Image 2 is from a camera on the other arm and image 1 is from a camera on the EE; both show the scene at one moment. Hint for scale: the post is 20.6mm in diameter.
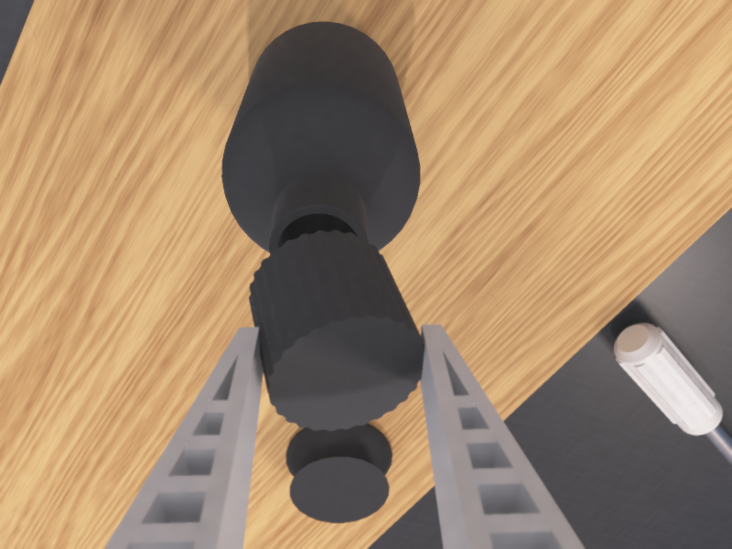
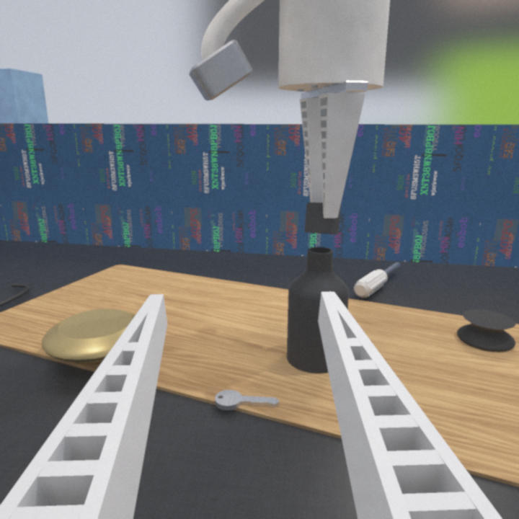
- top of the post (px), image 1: [319, 250]
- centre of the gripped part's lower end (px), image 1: [320, 288]
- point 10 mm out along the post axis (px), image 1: [318, 276]
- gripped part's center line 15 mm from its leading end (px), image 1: [338, 343]
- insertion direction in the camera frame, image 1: [-0.04, -0.54, 0.84]
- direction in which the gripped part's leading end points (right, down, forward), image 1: [-0.26, -0.62, 0.74]
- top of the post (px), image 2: [320, 250]
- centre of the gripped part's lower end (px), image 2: [321, 233]
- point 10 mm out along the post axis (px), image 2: [320, 237]
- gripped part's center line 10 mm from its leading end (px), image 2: [322, 220]
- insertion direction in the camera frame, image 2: [0.00, 0.96, 0.29]
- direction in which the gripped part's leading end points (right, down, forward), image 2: [-0.07, 1.00, 0.05]
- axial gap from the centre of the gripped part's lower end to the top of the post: 14 mm
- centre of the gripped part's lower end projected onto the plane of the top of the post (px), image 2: [320, 249]
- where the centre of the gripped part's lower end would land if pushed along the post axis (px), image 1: [321, 251]

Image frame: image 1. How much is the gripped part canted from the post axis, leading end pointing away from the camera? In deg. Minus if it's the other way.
-6

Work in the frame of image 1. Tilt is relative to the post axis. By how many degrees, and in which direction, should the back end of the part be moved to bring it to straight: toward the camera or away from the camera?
6°, toward the camera

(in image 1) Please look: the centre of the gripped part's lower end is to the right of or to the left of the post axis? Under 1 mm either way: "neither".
neither

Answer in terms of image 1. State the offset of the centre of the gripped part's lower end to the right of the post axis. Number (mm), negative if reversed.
0

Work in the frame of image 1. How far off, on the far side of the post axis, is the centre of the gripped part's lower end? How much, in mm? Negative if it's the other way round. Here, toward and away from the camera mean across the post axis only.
0

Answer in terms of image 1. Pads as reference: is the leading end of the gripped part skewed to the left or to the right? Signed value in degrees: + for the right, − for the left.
-13

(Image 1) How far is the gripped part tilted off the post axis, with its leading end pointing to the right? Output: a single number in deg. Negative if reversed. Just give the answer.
-13
